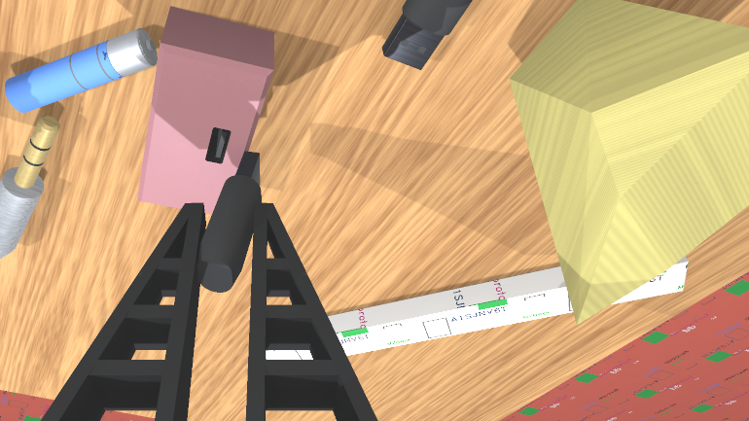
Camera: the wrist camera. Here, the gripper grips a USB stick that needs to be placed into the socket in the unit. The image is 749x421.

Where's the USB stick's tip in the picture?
[252, 168]
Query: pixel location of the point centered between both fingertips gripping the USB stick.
[229, 213]
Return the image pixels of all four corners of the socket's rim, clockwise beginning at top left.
[213, 126], [231, 130], [222, 164], [204, 160]
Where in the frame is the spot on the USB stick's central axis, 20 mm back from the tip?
[236, 213]
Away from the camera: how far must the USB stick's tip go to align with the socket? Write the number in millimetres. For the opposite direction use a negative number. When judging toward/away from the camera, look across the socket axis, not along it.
-6
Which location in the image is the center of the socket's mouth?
[217, 146]
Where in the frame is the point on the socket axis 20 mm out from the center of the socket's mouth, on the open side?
[212, 195]
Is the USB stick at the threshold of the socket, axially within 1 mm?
yes
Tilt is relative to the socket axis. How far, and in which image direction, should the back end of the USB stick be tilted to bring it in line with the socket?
11° to the right
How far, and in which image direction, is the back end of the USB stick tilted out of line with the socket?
11° to the left
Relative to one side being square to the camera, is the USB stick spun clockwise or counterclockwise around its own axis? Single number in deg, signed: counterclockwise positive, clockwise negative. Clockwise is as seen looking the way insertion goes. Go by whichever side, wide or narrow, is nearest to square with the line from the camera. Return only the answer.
16
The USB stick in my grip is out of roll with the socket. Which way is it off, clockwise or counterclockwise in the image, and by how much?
Counterclockwise, by 15°.
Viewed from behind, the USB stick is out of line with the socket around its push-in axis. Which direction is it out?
Counterclockwise
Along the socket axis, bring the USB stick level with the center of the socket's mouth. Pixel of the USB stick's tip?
[252, 166]
